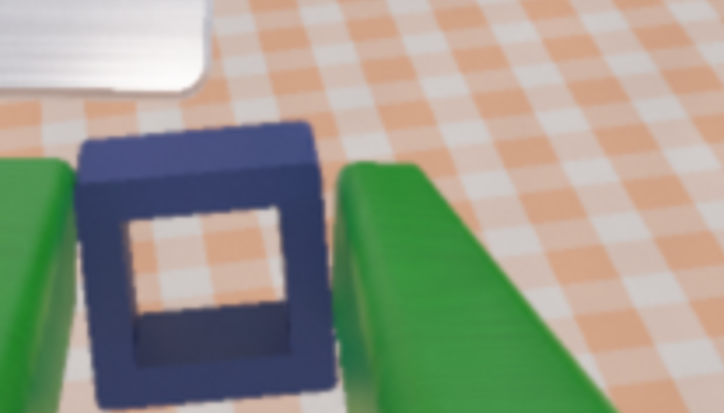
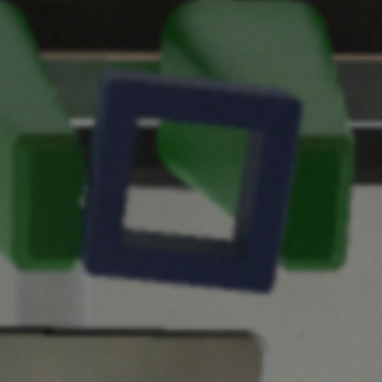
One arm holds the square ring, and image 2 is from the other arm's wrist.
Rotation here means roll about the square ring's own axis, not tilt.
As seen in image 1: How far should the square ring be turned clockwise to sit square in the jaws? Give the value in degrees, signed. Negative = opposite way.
+5.8

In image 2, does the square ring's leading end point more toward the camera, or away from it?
Toward

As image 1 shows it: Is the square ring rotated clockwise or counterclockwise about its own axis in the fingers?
Counterclockwise

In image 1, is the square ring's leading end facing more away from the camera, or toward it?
Away

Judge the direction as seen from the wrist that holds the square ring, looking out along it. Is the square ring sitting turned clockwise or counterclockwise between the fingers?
Counterclockwise
